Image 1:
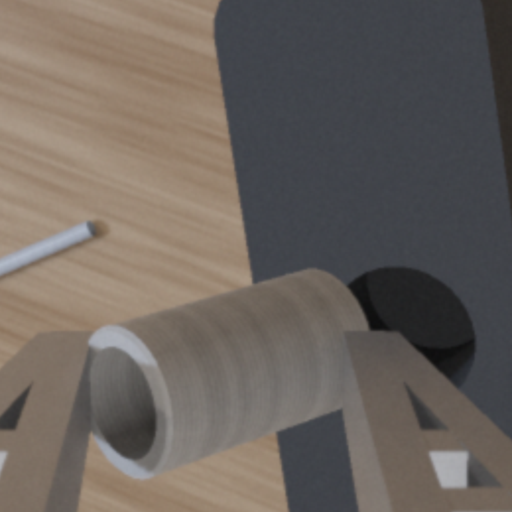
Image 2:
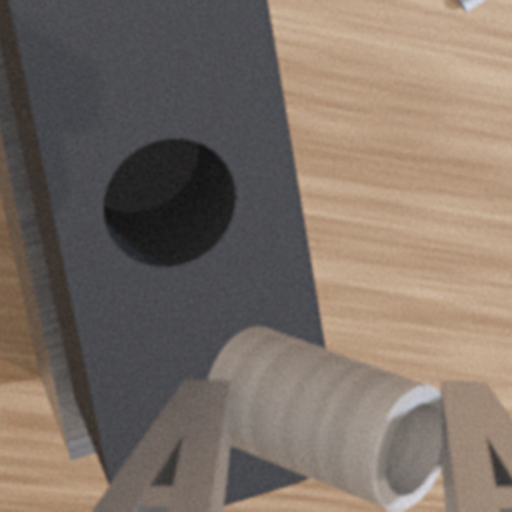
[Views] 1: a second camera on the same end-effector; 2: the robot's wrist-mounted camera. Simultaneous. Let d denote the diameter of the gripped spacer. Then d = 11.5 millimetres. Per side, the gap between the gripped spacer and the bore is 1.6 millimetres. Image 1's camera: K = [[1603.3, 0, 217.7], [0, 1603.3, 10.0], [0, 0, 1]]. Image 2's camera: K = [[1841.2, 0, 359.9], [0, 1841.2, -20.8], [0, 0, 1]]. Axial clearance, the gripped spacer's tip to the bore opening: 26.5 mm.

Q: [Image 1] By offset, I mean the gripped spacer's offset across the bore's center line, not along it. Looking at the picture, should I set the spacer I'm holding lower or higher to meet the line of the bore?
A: lower
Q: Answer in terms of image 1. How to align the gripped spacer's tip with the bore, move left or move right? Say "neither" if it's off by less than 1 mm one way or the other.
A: right
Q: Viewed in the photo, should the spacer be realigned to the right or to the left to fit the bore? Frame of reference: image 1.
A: Right
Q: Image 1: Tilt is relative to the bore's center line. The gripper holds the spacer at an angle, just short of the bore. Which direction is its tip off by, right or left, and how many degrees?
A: Right, 33 degrees
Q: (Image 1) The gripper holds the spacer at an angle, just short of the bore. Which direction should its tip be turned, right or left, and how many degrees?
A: Left, 33 degrees
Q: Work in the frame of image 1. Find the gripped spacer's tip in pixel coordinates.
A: (323, 338)
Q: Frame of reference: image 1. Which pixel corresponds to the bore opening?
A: (401, 338)
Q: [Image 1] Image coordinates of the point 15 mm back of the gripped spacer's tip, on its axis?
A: (180, 384)
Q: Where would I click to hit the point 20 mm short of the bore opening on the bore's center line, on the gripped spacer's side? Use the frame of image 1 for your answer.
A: (355, 417)
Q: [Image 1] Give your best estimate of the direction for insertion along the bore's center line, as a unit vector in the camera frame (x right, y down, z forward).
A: [0.31, -0.15, 0.94]
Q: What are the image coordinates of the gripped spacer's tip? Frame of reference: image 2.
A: (245, 385)
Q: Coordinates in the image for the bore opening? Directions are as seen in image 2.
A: (170, 203)
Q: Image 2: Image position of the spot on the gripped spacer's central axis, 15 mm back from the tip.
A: (366, 431)
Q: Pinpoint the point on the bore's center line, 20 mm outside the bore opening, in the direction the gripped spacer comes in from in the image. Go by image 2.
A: (215, 271)
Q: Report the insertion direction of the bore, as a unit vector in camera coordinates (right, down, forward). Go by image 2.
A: [-0.32, -0.22, 0.92]
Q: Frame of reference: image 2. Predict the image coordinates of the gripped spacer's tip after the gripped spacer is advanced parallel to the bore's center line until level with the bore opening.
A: (183, 282)
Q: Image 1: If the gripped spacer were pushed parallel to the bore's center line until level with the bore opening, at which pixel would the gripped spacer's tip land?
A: (389, 245)
